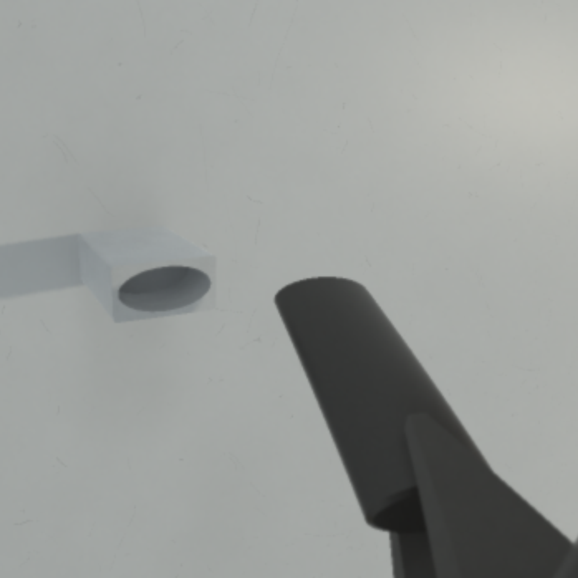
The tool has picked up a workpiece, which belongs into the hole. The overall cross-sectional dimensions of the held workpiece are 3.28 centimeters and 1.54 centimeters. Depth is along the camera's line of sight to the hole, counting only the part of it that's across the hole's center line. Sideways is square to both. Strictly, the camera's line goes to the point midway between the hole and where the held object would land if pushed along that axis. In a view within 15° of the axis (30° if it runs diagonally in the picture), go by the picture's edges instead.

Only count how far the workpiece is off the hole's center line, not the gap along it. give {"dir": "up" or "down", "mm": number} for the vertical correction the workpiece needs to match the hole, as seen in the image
{"dir": "down", "mm": 26.1}
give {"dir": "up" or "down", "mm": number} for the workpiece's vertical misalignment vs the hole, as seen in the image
{"dir": "up", "mm": 26.1}
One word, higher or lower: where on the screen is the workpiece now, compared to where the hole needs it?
higher
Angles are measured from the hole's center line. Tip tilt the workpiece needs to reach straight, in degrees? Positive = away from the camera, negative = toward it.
-9°
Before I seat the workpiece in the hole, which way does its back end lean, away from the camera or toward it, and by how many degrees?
Toward the camera, by 9 degrees.
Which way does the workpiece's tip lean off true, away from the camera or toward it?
Away
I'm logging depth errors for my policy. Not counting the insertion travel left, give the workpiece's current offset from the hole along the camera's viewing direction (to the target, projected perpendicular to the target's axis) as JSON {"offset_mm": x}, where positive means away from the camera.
{"offset_mm": 36.6}
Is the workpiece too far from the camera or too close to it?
Too far from the camera, by 36.6 mm.
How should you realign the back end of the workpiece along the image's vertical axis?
Tilt it up
